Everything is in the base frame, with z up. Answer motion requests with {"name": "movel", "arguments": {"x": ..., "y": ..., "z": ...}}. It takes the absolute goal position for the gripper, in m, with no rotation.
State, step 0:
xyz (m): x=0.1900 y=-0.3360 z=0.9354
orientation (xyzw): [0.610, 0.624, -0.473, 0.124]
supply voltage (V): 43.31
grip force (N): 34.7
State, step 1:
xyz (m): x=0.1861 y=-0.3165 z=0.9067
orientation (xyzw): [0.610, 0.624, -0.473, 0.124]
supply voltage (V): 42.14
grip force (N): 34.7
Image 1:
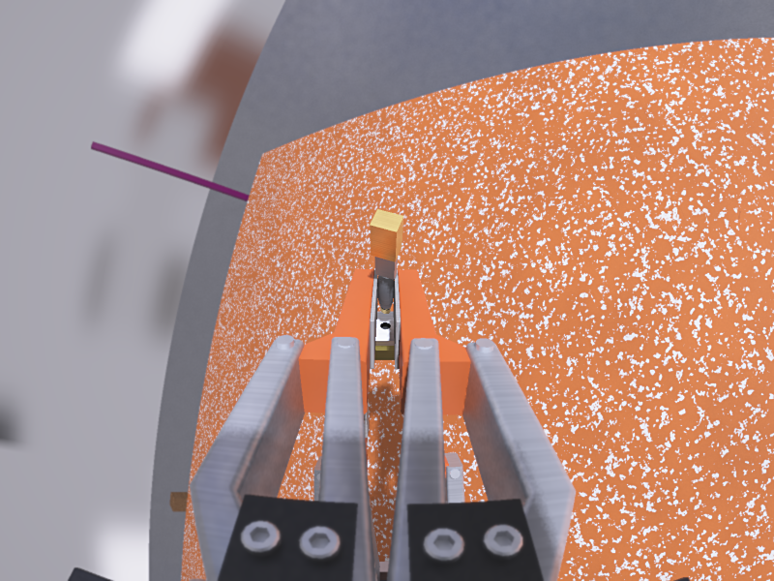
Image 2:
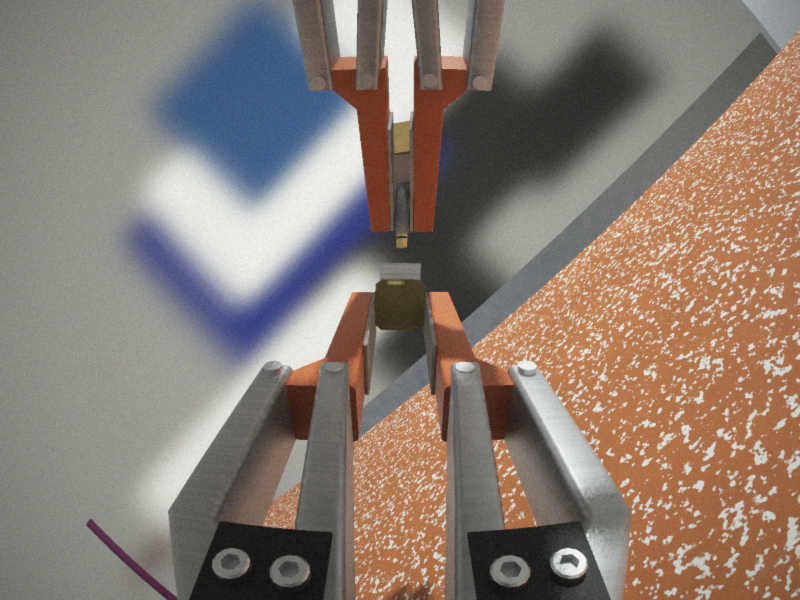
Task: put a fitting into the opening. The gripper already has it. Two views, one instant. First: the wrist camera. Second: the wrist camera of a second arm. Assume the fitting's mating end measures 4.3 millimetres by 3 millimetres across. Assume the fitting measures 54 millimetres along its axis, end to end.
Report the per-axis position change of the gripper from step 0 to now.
x=-0.0039 y=0.0195 z=-0.0287
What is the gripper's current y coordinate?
-0.3165
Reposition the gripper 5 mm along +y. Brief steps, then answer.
Now at x=0.1861 y=-0.3165 z=0.9067
Move by x=0.0000 y=0.0050 z=0.0000
x: 0.1861 + 0.0000 = 0.1861
y: -0.3165 + 0.0050 = -0.3115
z: 0.9067 + 0.0000 = 0.9067
Final answer: {"name": "movel", "arguments": {"x": 0.1861, "y": -0.3115, "z": 0.9067}}
